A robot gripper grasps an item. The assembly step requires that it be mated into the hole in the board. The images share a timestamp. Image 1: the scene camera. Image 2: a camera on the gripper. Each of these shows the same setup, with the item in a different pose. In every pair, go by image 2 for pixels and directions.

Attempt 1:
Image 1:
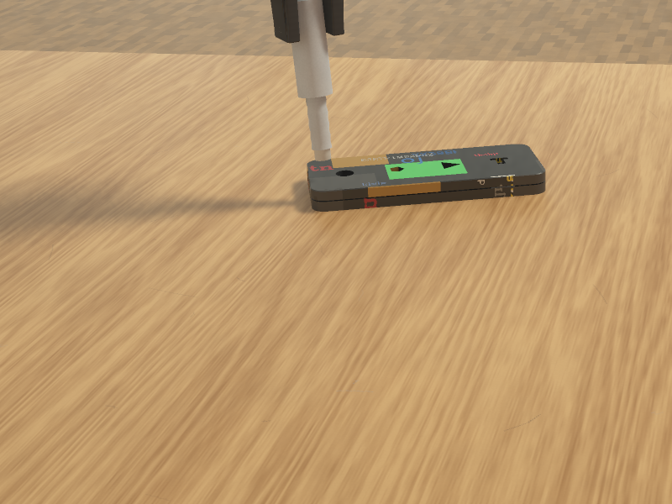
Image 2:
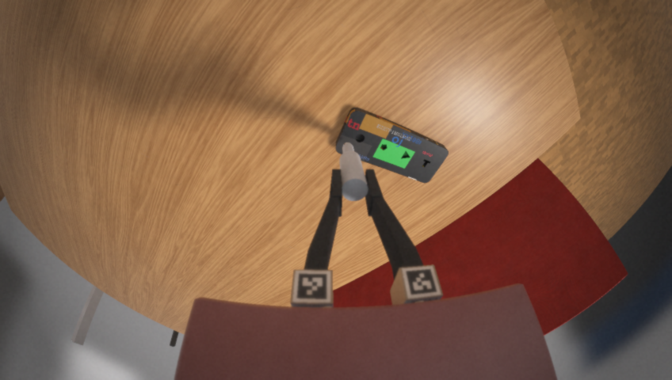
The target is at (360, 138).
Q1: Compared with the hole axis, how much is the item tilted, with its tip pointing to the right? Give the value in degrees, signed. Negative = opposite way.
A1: -1
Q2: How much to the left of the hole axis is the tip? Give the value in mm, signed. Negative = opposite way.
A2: +13.0
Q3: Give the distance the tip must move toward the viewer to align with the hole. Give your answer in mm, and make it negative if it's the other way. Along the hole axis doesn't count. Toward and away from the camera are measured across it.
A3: +0.5
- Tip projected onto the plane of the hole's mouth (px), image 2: (346, 140)

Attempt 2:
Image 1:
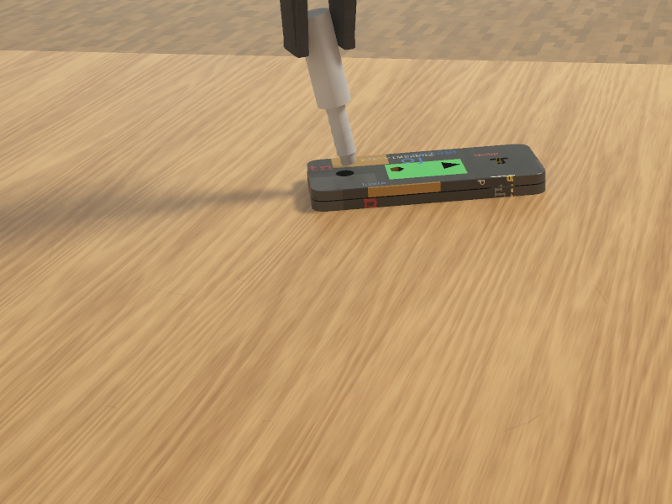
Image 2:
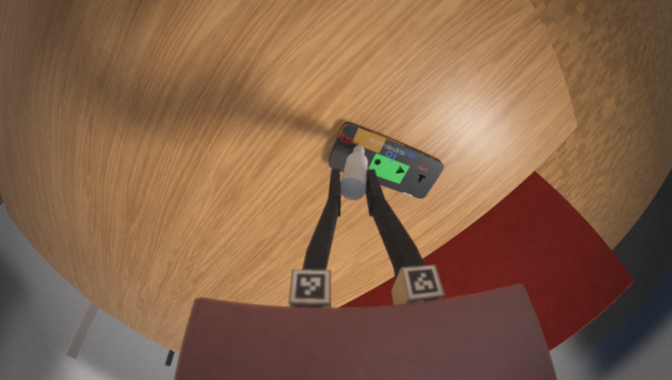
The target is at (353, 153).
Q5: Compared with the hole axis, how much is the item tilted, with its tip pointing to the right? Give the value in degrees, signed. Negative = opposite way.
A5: +8
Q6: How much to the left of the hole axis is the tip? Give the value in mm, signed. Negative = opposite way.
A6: -6.5
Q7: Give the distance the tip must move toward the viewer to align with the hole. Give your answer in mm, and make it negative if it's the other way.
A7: -4.2
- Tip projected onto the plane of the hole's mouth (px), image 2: (358, 147)

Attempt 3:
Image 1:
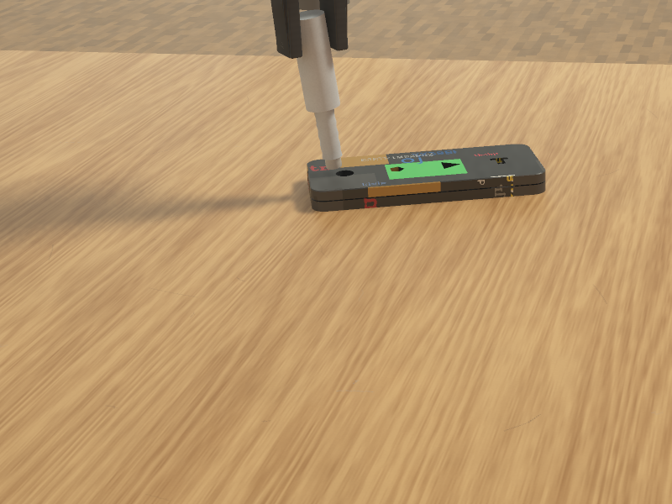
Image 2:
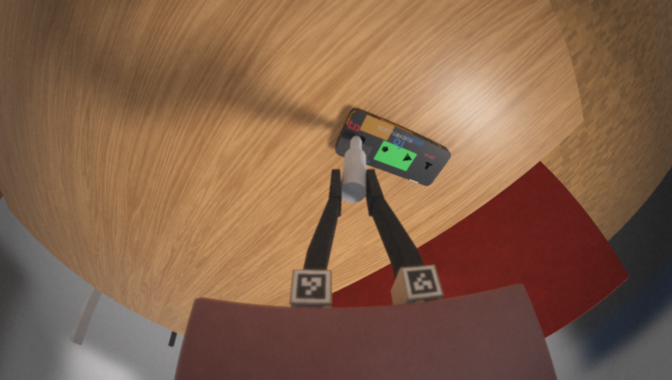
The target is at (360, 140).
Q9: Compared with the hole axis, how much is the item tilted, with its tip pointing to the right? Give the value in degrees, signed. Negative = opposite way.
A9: +6
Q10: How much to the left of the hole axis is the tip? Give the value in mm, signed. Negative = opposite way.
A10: +3.9
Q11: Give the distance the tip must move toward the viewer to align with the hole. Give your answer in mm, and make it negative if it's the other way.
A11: -3.3
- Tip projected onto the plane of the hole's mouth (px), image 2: (355, 137)

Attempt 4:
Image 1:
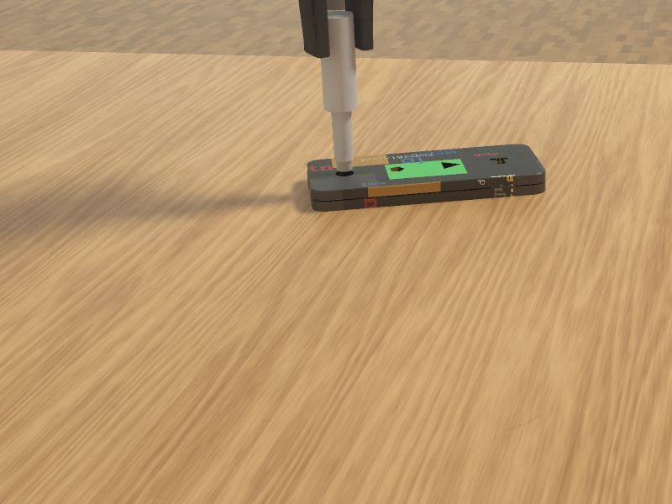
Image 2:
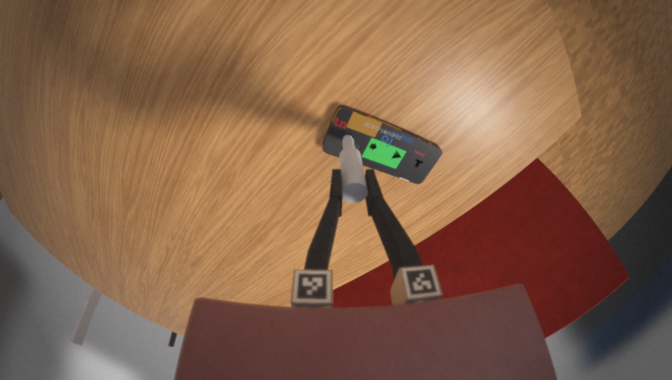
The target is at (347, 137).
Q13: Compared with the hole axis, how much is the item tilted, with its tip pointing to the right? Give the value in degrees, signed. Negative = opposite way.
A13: 0
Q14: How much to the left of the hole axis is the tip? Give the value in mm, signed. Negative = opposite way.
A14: 0.0
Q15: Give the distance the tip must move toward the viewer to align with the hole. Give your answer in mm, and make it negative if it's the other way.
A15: 0.0
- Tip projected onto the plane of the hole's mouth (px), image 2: (347, 137)
